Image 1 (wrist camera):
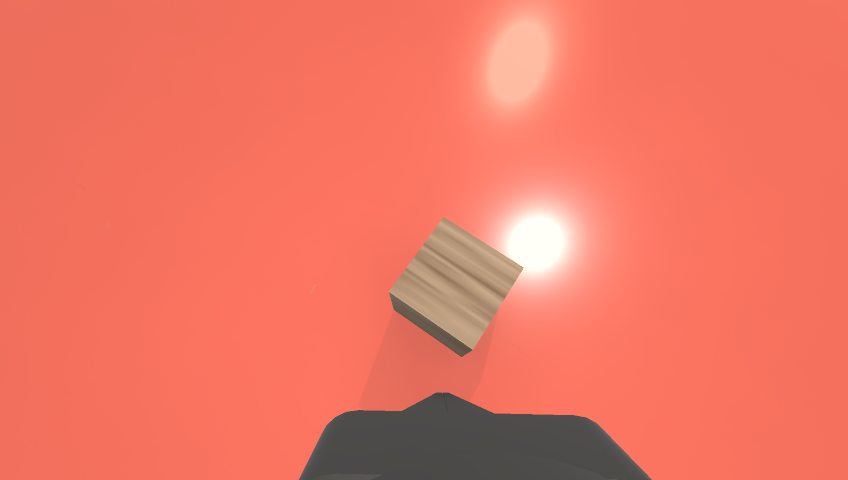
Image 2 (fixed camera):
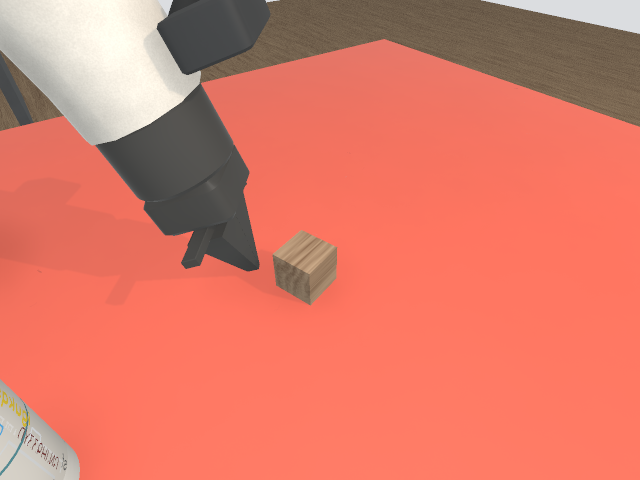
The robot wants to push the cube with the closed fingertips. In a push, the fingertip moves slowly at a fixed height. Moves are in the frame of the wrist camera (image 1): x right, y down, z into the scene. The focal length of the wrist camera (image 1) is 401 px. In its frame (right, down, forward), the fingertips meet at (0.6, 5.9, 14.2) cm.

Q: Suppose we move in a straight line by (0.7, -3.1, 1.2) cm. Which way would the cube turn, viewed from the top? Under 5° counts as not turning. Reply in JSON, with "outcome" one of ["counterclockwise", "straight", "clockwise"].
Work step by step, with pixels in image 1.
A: The push goes from (442, 405) to (460, 311).
In image 1, it goes mostly up.
The center of mass is at (452, 290). Projected to the push's height, it's at (451, 294).
The push's line passes right of the center of mass.
Pushing up, right of the center of mass, turns it counterclockwise.
Answer: {"outcome": "counterclockwise"}

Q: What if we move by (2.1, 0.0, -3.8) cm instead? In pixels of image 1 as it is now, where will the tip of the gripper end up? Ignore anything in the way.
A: (530, 466)

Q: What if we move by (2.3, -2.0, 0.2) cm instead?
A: (507, 347)

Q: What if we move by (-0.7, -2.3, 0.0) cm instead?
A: (421, 341)
